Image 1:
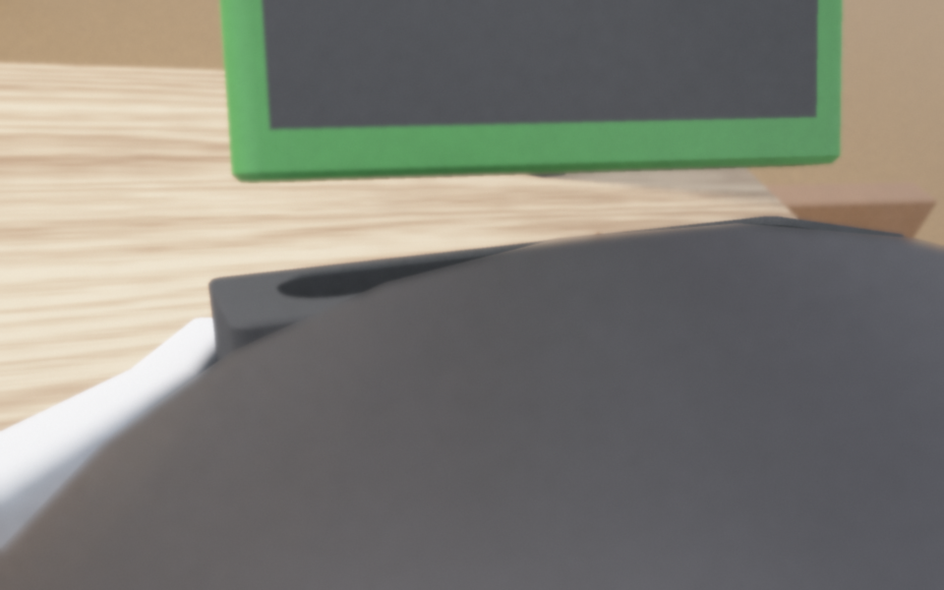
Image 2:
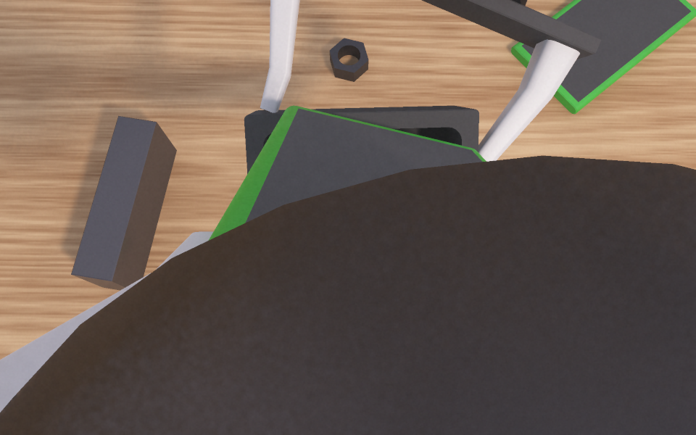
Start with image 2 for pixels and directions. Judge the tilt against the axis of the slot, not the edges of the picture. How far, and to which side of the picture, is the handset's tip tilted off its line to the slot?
3° to the right
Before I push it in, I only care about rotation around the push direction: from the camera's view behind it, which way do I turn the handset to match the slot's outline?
Counterclockwise
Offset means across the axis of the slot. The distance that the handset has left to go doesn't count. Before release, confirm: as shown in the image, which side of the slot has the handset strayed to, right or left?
Right
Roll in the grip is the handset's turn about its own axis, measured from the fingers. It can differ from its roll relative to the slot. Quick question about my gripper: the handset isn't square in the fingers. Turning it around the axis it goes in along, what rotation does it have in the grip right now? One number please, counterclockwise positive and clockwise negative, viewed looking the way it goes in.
-15°
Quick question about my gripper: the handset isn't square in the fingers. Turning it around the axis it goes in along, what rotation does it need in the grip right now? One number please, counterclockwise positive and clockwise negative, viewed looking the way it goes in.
15°
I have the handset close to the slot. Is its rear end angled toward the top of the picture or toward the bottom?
Bottom
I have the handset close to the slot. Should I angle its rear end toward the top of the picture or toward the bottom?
Top
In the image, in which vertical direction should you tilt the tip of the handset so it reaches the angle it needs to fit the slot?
Down
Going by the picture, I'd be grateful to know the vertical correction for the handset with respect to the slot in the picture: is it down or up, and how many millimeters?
Down, 3 mm
